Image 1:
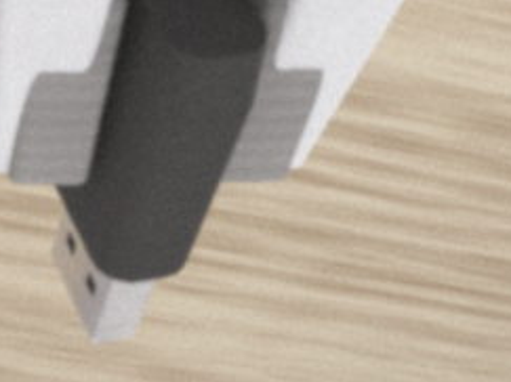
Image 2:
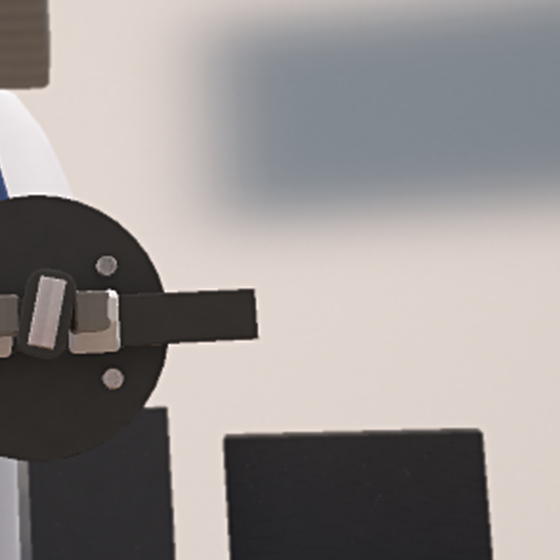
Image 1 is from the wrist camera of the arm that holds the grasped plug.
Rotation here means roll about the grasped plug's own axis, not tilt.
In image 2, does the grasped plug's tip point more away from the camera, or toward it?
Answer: toward
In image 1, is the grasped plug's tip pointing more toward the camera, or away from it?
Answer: away
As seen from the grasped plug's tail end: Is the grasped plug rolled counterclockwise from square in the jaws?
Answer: yes
